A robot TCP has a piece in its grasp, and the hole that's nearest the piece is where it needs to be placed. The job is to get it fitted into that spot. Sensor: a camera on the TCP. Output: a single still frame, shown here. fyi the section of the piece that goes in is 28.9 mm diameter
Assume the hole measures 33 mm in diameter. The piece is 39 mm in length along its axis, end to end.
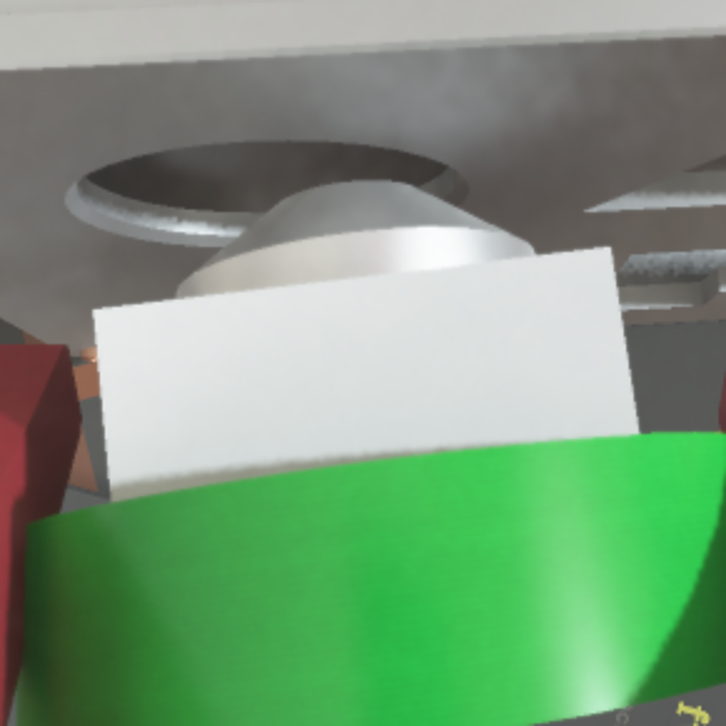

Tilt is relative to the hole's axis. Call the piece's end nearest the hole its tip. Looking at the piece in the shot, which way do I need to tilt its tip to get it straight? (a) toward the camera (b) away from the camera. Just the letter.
a

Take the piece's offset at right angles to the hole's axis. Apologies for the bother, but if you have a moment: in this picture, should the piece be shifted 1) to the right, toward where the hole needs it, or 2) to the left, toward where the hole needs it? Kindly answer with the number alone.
2

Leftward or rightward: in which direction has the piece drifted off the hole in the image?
Rightward

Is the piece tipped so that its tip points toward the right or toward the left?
Its tip points toward the left.

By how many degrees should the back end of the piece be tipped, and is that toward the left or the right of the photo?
4°, toward the left.

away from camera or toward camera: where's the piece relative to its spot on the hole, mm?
toward camera, 9 mm

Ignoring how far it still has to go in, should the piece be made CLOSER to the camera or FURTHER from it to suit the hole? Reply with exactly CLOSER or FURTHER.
FURTHER

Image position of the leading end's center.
(348, 204)

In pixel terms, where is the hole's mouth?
(271, 202)

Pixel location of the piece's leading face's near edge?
(349, 181)

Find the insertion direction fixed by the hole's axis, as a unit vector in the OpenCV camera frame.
[-0.06, -0.99, 0.13]

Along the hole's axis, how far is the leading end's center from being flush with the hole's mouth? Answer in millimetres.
3 mm

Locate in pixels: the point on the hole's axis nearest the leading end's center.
(272, 233)

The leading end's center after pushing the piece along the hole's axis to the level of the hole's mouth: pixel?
(346, 170)

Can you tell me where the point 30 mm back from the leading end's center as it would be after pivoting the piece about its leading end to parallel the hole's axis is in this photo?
(368, 574)
